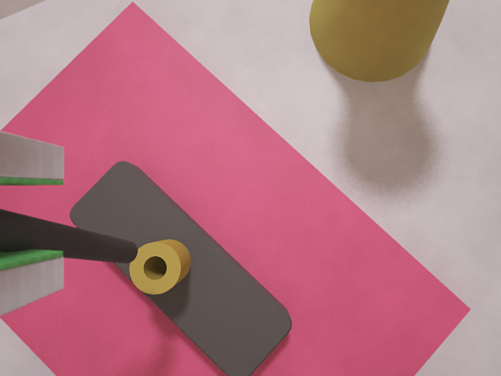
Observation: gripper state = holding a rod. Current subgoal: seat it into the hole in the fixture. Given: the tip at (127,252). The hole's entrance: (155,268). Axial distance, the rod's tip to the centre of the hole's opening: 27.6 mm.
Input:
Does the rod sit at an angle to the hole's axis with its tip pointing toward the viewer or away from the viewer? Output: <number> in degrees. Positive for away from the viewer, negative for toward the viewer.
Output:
-2
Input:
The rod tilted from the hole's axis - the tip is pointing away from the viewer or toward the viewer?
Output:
Toward
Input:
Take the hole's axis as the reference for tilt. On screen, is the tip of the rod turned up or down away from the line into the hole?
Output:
down
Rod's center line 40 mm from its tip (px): (32,235)
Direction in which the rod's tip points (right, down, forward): [0.09, 0.25, 0.96]
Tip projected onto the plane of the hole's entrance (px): (154,245)
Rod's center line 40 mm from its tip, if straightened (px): (47,271)
